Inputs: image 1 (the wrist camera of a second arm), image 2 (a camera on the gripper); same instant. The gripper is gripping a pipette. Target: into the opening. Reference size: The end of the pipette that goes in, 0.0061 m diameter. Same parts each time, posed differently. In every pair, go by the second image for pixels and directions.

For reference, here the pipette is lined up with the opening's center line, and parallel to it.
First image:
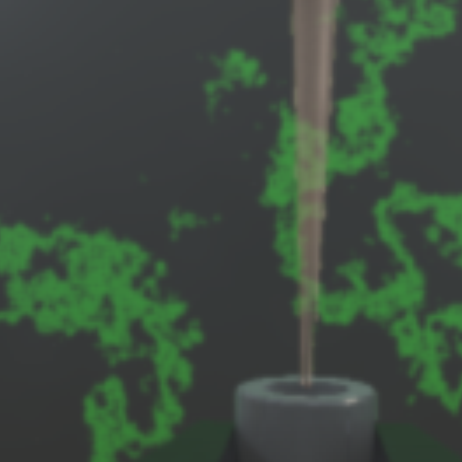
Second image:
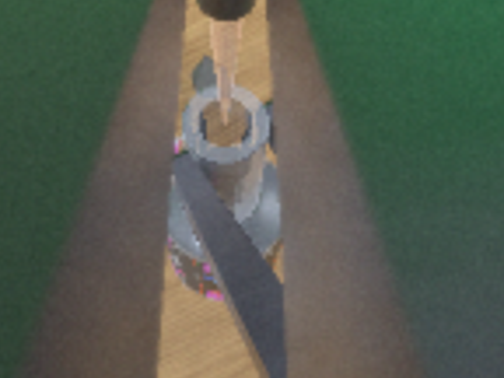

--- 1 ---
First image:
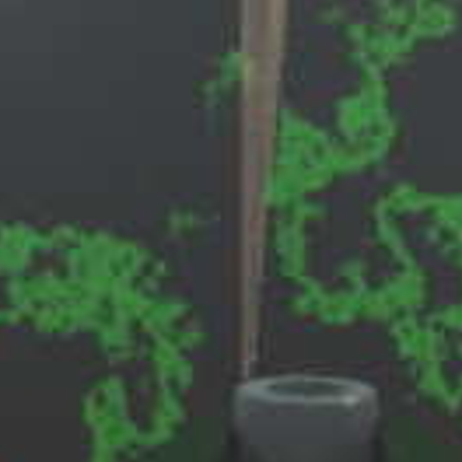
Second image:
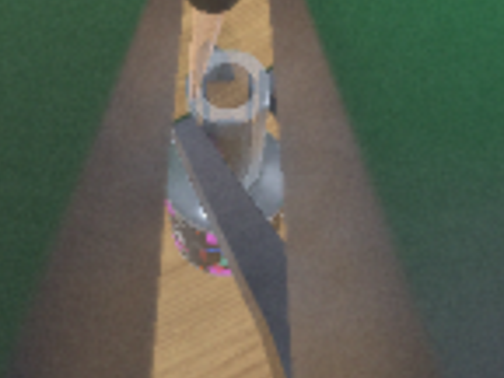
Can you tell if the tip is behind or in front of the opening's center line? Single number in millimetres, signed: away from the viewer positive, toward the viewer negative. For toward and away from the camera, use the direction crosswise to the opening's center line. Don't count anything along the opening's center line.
-3

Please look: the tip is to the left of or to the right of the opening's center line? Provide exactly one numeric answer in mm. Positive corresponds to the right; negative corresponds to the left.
-7

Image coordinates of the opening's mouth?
(228, 85)

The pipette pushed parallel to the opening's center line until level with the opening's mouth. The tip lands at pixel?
(193, 99)

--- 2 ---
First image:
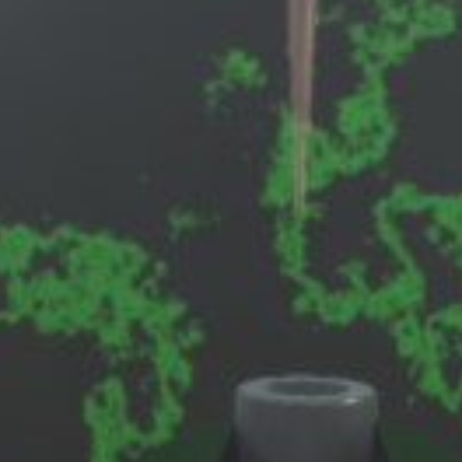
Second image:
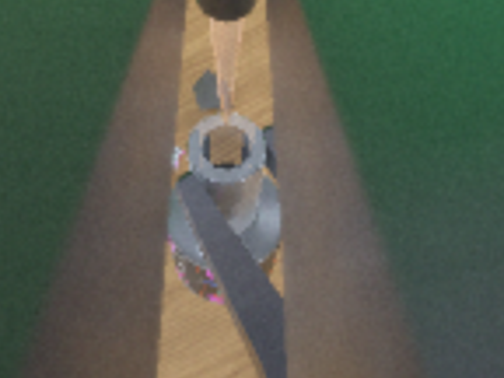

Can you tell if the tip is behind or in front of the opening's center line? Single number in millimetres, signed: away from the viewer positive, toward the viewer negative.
-3

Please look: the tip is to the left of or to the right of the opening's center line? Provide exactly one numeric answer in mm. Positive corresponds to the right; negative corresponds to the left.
0

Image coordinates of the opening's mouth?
(226, 146)

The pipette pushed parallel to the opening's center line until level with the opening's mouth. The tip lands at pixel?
(225, 156)
